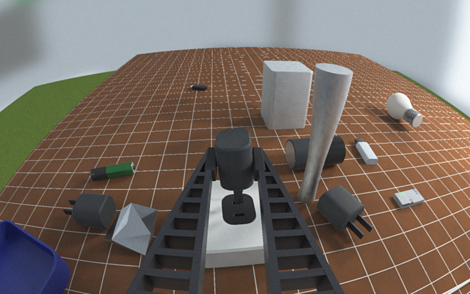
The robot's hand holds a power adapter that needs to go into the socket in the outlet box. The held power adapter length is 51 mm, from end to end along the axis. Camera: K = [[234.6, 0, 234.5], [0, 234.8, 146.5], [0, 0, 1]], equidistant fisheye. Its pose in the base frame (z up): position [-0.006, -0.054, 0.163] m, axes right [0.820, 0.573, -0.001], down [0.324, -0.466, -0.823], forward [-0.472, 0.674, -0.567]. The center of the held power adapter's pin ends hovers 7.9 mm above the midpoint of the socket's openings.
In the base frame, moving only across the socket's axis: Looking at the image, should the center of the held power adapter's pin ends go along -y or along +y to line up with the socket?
-y
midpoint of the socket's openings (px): (238, 208)

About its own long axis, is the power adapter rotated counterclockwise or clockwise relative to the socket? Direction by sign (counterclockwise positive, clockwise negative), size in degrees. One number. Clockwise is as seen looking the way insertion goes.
-6

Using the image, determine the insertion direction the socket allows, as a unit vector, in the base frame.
[0.00, 0.00, -1.00]

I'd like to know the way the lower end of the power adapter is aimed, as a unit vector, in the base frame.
[0.13, -0.03, -0.99]
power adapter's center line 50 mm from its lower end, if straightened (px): (239, 141)

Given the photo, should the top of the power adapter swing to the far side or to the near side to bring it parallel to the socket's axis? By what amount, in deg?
near side, 6°

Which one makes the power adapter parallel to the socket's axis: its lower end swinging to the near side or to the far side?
far side
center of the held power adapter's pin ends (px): (239, 197)

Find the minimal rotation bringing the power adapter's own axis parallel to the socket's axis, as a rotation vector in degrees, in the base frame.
[2, 7, 0]
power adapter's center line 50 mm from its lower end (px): (232, 138)

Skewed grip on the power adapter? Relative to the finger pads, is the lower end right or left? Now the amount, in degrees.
right, 5°

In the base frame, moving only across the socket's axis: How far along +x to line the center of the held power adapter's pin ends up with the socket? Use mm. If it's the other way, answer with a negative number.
+2.2

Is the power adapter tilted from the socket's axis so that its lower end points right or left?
right

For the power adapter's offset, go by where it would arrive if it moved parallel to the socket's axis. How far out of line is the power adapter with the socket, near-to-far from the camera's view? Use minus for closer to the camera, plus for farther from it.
+4.5 mm

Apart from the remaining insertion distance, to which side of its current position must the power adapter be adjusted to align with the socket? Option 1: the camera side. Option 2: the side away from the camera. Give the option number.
1
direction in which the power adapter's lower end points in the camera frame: [0.09, 0.87, 0.48]
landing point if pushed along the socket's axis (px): (238, 204)
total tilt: 8°
